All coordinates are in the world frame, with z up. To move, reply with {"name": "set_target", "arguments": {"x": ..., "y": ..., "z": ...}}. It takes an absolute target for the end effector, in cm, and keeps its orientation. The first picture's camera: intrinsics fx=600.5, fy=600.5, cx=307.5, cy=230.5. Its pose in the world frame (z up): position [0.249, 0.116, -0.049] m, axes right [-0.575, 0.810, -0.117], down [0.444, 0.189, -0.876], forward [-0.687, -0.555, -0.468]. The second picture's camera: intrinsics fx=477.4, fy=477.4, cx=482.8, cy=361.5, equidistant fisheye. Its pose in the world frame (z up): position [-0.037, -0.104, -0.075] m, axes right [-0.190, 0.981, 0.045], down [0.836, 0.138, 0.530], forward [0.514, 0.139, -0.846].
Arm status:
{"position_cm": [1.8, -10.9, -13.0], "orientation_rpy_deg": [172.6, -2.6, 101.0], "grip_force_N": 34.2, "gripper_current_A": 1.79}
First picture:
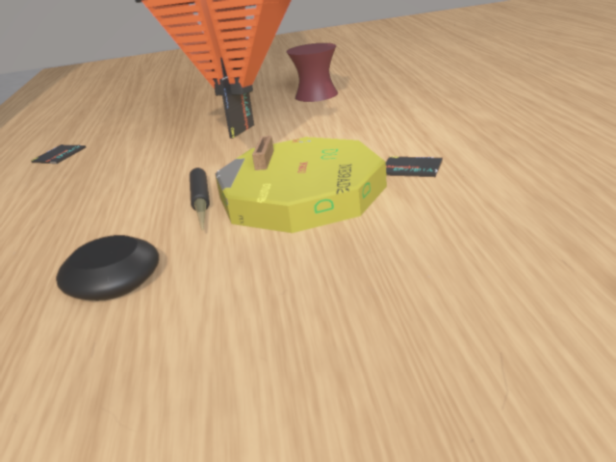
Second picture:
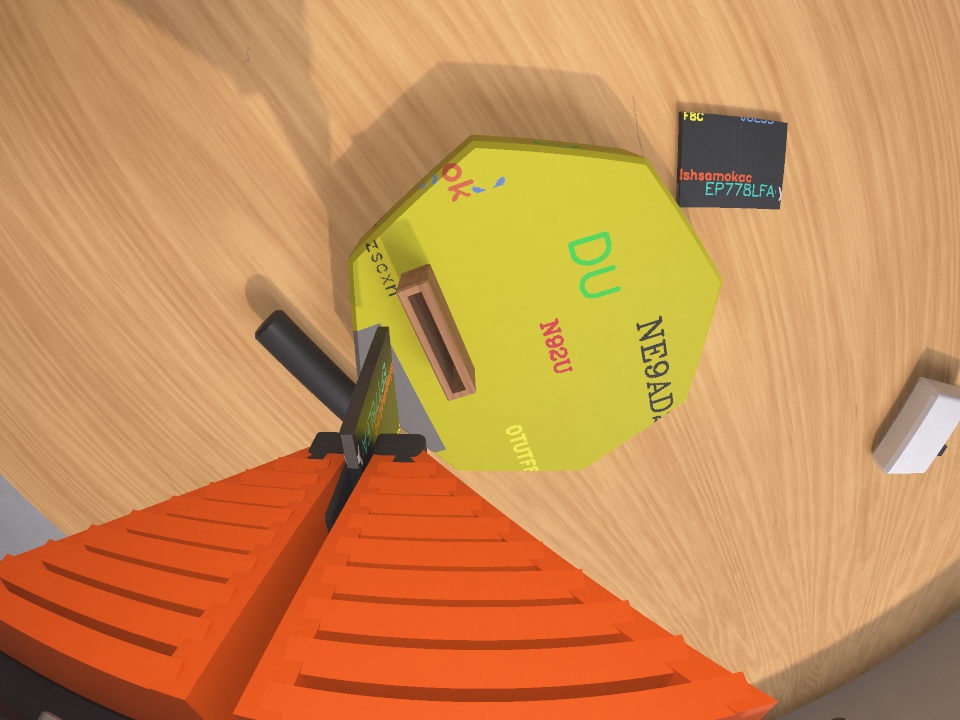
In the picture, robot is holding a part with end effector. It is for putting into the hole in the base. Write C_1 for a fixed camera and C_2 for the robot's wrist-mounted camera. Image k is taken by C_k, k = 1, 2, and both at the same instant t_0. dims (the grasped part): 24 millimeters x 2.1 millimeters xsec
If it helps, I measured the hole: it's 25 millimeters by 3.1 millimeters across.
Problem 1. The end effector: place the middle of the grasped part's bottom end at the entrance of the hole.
{"name": "set_target", "arguments": {"x": 1.3, "y": -10.0, "z": -13.8}}
